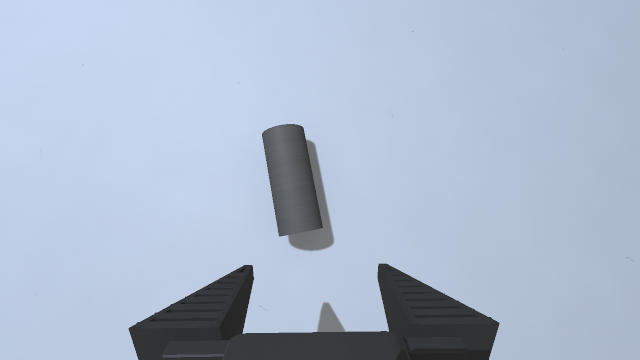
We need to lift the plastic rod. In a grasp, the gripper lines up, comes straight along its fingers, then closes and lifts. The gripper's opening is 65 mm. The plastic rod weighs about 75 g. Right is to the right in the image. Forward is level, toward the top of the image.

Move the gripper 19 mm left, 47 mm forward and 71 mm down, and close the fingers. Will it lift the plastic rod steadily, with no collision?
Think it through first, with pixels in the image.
Open fingertips: (251, 196) and (333, 195)
Their height above the table: 22 mm
Way in: clear.
The fingers overlap it by 19 mm from their tips.
Width at the pads: 35 mm
Once gripped, the pads press on it about 15° from head-on.
Weight: about 75 g
Center of mass: (291, 180)
The pads can hold that.
Answer: Yes

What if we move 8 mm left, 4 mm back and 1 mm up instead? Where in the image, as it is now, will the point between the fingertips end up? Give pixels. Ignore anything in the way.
(300, 279)

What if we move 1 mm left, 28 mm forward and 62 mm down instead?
(315, 219)

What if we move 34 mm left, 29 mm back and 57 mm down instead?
(267, 301)

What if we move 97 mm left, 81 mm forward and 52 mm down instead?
(186, 147)
